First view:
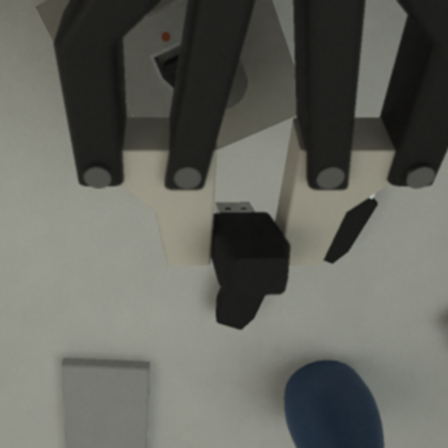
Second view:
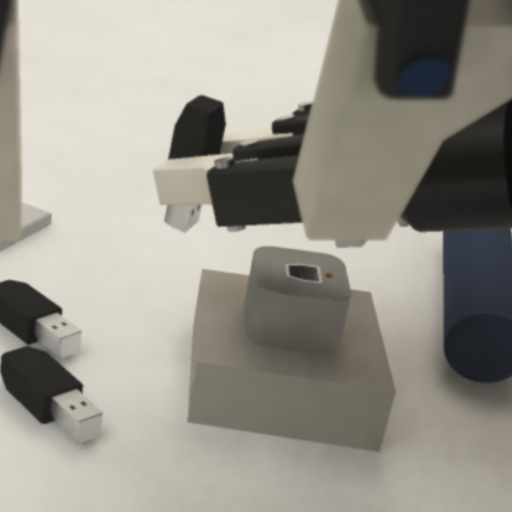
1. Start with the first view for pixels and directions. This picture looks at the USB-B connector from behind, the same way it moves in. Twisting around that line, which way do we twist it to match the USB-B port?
Counterclockwise.

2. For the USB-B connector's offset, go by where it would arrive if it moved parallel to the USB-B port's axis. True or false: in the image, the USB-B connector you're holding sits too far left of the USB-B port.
False

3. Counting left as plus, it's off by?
-12.5 mm

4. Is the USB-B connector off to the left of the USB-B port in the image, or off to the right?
It's off to the right.

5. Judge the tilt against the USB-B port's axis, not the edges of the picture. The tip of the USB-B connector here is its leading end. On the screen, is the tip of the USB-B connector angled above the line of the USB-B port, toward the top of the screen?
No

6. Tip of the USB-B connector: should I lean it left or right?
Right.

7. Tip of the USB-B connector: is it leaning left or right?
Left.

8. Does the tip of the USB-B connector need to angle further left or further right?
Further right

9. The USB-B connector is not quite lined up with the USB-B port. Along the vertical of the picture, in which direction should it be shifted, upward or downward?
Upward

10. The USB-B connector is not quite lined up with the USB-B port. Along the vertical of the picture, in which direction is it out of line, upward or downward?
Downward
